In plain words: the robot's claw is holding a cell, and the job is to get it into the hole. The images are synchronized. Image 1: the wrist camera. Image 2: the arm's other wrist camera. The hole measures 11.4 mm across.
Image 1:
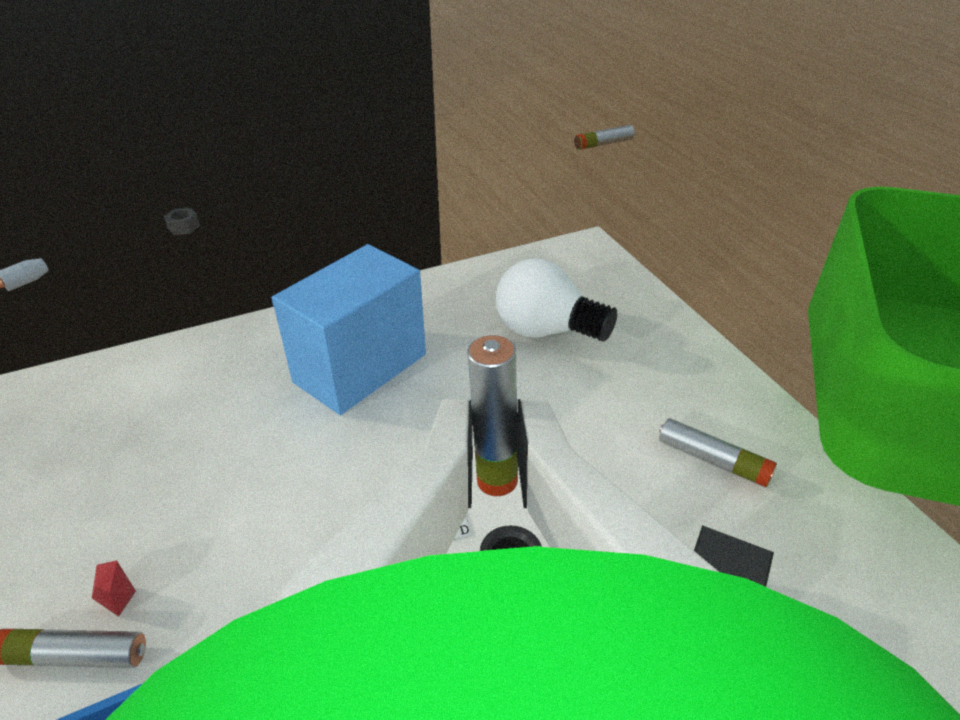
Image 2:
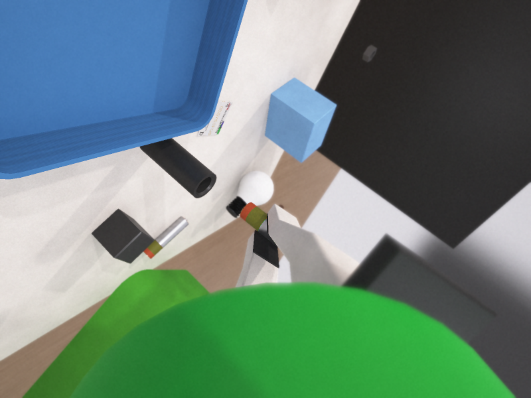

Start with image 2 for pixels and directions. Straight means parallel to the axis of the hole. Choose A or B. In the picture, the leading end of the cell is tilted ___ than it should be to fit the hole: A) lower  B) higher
A

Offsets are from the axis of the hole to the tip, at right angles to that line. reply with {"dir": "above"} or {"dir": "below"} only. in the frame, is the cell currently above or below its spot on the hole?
{"dir": "above"}

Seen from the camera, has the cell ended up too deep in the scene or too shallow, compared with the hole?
Too deep
